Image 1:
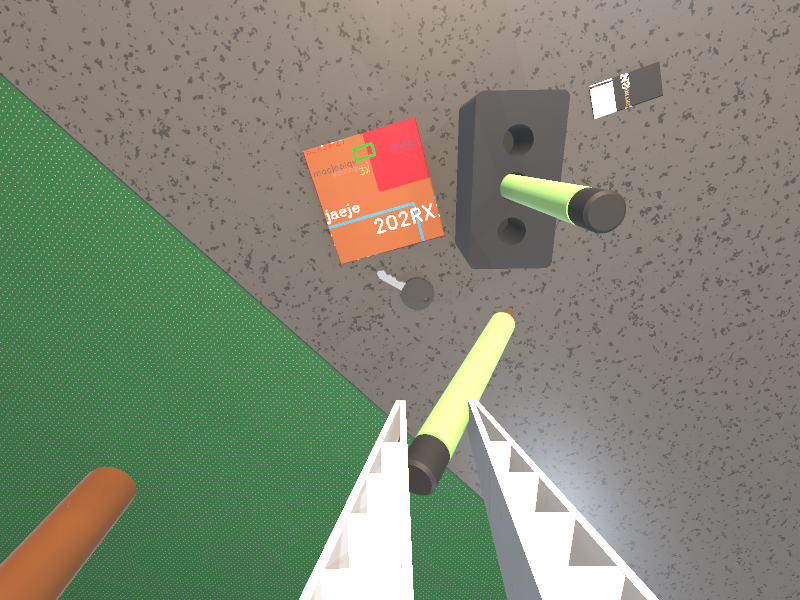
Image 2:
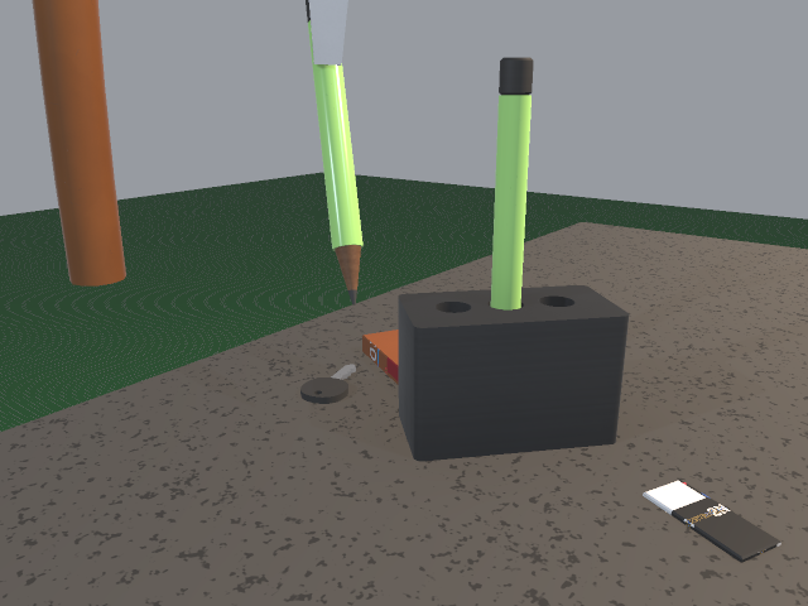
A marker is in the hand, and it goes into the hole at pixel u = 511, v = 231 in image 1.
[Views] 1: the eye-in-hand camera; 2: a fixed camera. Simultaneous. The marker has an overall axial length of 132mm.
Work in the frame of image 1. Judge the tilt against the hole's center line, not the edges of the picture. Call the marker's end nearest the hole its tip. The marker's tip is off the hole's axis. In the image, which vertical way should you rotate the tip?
Down
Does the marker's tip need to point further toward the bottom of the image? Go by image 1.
Yes
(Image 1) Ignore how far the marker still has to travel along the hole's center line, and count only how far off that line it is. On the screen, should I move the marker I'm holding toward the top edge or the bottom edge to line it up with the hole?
top
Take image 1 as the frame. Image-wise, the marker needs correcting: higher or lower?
Higher
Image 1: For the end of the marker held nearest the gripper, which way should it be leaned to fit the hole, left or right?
right
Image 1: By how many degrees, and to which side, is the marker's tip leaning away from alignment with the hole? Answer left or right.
26 degrees, right
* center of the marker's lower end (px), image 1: (511, 307)
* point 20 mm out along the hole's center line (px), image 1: (522, 239)
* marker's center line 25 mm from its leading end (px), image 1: (501, 325)
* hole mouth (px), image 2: (453, 307)
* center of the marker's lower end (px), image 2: (354, 304)
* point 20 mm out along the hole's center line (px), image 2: (454, 259)
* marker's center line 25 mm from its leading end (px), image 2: (347, 242)
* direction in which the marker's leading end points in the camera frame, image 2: [0.12, 0.98, -0.13]
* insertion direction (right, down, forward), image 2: [0.00, 0.95, 0.30]
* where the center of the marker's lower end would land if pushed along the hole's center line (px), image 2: (354, 314)
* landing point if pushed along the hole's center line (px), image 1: (509, 304)
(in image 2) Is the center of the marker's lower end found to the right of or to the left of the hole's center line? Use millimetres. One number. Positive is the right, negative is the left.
-39.7
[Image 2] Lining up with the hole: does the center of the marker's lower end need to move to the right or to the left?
right
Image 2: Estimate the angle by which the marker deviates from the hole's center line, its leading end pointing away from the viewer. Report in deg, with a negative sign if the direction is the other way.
-25
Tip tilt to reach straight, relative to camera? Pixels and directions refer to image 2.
25° away from the camera.
